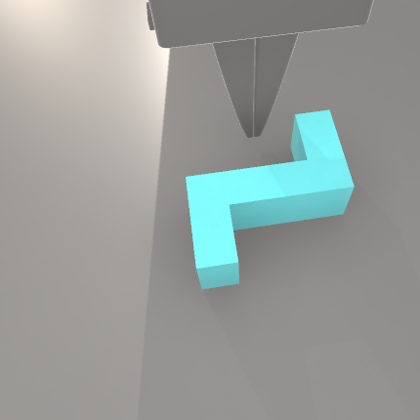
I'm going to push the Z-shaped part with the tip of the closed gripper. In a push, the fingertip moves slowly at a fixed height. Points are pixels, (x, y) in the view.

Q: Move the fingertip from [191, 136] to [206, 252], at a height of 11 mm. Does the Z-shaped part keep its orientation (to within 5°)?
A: No
